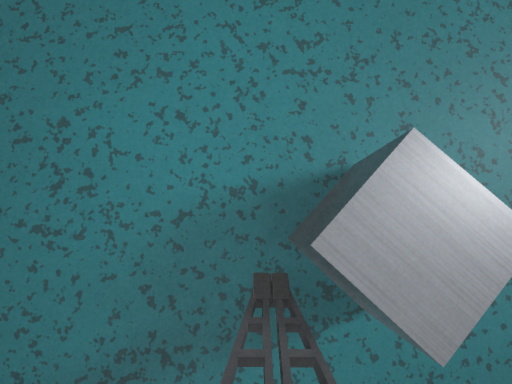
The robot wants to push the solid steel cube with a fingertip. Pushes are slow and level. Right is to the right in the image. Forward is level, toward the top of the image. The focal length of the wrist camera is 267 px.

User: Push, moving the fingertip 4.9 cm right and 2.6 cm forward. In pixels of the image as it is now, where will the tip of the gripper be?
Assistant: [362, 226]

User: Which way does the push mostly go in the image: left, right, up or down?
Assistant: right

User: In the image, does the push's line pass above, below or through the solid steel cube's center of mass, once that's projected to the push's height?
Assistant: Above it

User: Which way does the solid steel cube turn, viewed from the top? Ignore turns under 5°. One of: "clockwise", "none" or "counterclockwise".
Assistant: clockwise

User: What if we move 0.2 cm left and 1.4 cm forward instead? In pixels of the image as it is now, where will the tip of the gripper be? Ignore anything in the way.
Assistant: [267, 248]
